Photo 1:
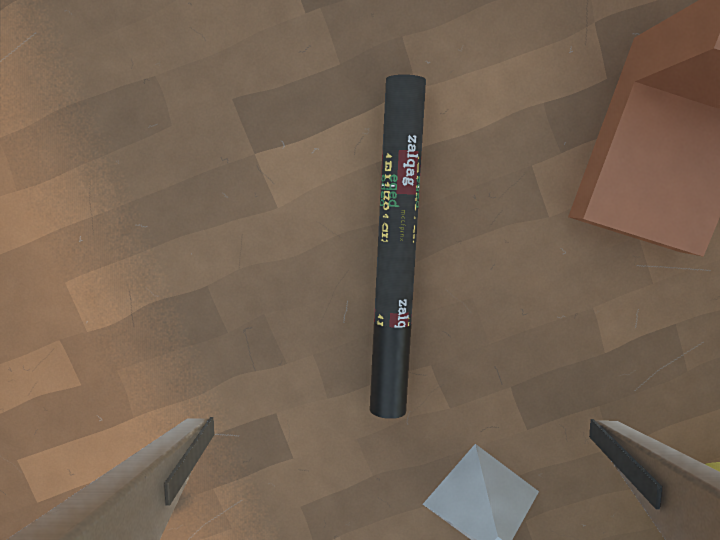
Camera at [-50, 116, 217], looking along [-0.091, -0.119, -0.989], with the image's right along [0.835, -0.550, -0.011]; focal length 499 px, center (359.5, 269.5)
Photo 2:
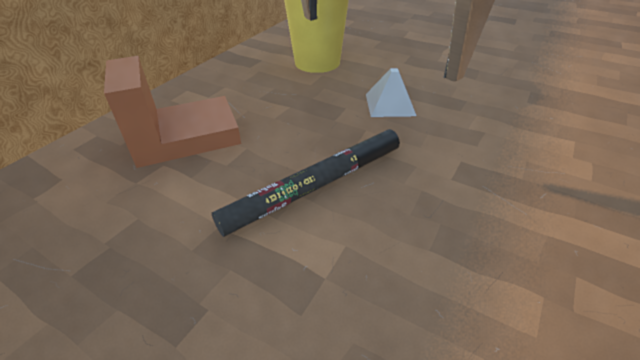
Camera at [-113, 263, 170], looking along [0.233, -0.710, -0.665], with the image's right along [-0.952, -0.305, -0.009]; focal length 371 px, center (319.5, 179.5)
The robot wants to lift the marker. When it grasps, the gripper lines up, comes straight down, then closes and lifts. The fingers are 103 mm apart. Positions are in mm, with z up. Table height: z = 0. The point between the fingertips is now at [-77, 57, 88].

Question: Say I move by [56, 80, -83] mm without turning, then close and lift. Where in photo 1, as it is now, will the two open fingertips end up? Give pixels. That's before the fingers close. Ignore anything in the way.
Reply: [272, 108] and [523, 108]

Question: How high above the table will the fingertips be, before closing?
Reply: 4 mm

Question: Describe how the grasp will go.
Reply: It's held firmly, and lifts cleanly.
